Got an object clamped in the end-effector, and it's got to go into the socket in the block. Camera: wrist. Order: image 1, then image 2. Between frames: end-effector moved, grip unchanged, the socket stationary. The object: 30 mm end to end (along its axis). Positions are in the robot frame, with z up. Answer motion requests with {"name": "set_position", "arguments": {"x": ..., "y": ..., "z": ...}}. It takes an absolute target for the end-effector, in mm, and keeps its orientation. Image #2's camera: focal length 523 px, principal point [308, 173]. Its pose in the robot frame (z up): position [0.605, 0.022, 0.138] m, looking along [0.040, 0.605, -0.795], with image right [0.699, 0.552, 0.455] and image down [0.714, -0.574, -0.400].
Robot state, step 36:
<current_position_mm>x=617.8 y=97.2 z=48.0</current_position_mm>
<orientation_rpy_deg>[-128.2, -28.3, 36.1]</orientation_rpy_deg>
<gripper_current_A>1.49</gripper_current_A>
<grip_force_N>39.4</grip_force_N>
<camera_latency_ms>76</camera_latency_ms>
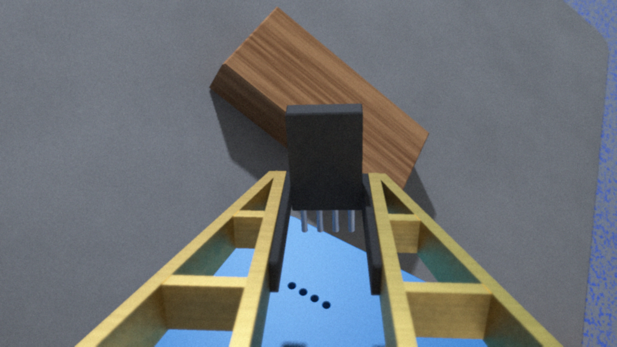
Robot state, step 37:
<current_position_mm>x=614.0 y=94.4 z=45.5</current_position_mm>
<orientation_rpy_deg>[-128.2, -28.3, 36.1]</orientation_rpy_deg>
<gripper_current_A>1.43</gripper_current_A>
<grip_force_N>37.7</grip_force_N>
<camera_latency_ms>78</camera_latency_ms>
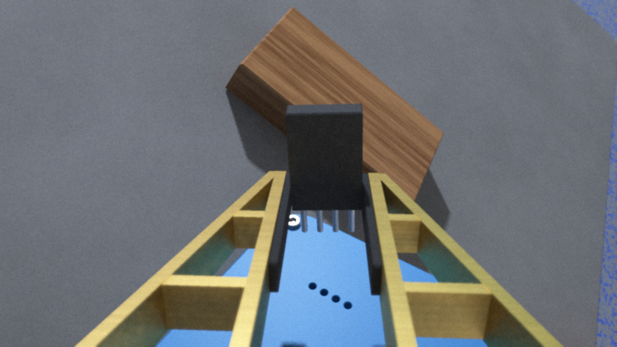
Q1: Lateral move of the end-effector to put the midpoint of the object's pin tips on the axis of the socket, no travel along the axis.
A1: {"name": "set_position", "arguments": {"x": 615.3, "y": 93.5, "z": 46.4}}
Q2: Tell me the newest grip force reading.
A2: 37.7 N
